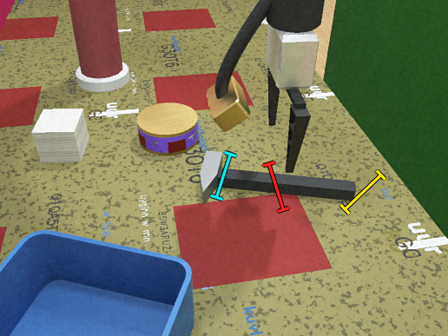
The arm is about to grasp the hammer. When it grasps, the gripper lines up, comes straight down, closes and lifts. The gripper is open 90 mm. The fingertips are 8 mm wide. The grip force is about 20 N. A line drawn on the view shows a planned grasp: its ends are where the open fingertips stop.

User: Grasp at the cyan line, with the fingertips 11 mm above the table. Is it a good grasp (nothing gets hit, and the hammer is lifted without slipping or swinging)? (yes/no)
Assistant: yes
